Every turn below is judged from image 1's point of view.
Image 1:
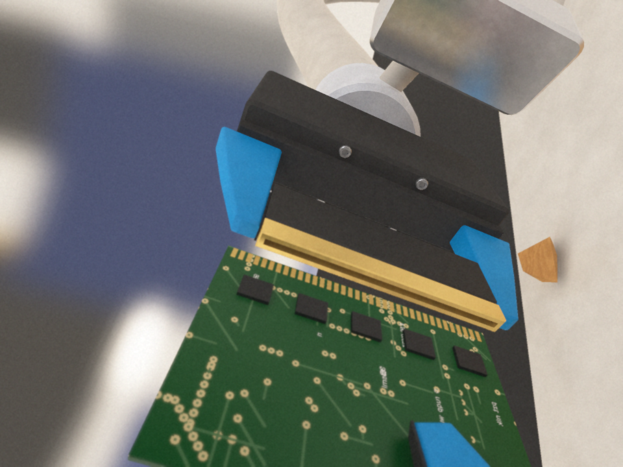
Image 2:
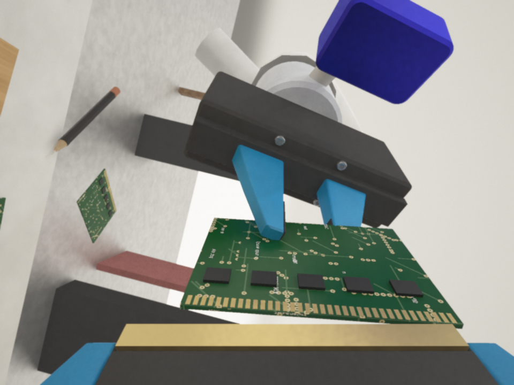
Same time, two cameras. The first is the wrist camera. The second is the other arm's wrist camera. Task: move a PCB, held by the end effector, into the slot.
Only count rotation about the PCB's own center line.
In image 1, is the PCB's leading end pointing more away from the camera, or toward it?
away
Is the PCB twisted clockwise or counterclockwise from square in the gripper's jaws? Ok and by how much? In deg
clockwise, 19.9 degrees
